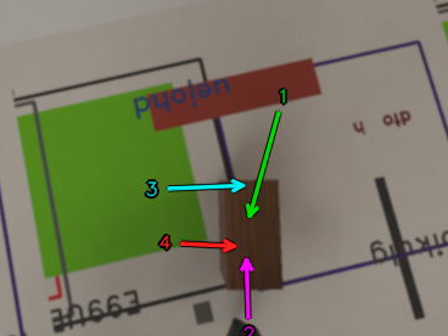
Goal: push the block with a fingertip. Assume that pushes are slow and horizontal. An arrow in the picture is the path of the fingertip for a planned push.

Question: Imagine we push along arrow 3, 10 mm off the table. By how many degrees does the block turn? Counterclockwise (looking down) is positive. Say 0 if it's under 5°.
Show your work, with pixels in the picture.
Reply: The push goes from (169, 188) to (242, 185).
In the picture, it goes mostly right.
The center of mass is at (246, 228).
The push's line passes above the center of mass.
Pushing right, above the center of mass, turns it clockwise.
Answer: -43
